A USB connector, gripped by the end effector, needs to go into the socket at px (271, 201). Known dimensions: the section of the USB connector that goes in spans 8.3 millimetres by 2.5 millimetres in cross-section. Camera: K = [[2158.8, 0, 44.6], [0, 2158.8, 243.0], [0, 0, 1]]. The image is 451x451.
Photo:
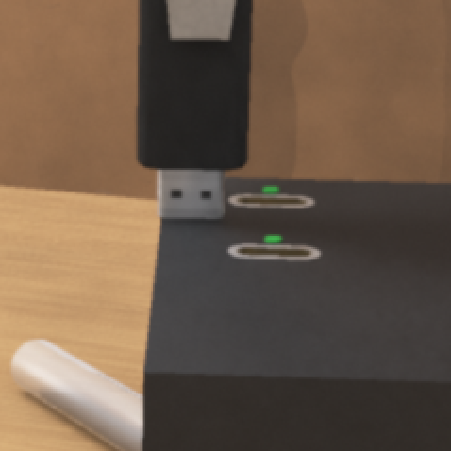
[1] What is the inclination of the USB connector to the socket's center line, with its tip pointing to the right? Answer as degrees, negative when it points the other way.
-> 0
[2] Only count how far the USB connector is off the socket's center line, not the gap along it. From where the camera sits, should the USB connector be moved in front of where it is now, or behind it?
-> behind
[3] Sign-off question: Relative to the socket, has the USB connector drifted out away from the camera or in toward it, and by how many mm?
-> In toward the camera, 8.3 mm
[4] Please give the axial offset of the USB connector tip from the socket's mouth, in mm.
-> 0.2
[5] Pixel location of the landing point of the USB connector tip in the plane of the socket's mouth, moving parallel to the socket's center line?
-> x=190, y=218
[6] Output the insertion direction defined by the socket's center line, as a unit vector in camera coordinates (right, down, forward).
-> [0.00, 0.95, 0.31]
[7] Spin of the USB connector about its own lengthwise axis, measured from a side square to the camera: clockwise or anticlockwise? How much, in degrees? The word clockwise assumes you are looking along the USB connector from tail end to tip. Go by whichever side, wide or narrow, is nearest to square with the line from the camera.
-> 1° anticlockwise
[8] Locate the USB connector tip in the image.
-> x=190, y=217
